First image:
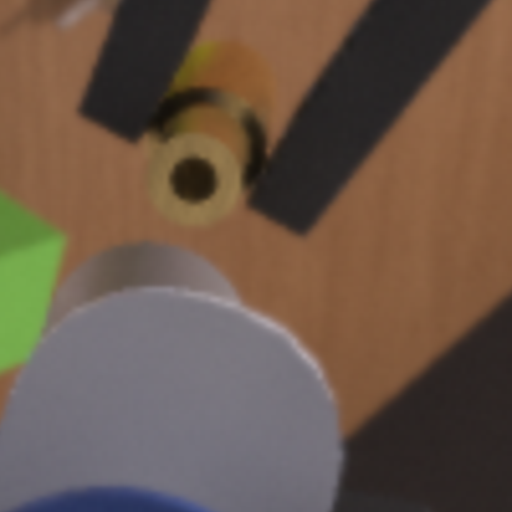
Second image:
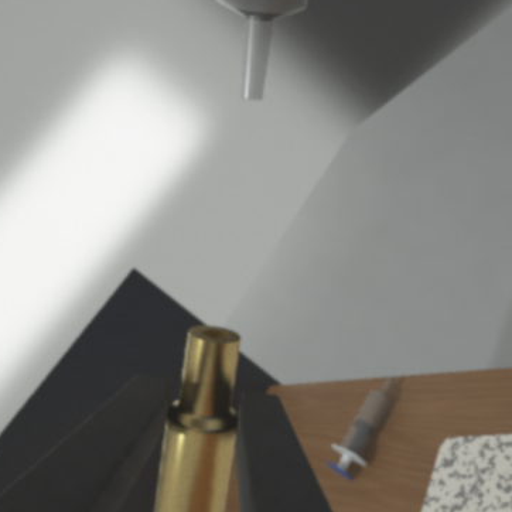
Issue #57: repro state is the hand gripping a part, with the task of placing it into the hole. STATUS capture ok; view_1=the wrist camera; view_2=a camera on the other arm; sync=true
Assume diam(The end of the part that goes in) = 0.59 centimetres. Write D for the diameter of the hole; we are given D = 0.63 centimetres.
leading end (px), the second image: [251, 99]
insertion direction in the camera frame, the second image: [-0.14, 0.98, 0.14]
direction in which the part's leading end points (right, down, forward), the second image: [-0.10, 0.97, 0.23]
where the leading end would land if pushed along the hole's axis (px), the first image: [194, 169]
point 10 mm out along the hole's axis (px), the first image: [187, 199]
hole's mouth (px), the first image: [193, 180]
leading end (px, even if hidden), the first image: [151, 292]
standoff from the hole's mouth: 54 mm
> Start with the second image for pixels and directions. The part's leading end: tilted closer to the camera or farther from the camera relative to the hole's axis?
farther
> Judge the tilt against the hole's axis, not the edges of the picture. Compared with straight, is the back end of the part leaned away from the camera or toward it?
Toward the camera
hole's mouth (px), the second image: [214, 334]
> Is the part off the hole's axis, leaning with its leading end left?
no
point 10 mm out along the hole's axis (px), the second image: [220, 292]
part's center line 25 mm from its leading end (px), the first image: [144, 360]
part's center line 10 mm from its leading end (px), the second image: [255, 50]
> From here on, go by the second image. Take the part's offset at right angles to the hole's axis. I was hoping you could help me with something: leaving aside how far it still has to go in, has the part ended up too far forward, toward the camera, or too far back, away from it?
forward
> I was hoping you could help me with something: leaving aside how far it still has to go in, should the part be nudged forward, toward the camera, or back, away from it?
back
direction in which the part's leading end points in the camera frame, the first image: [-0.01, -0.10, 1.00]
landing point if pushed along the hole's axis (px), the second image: [216, 336]
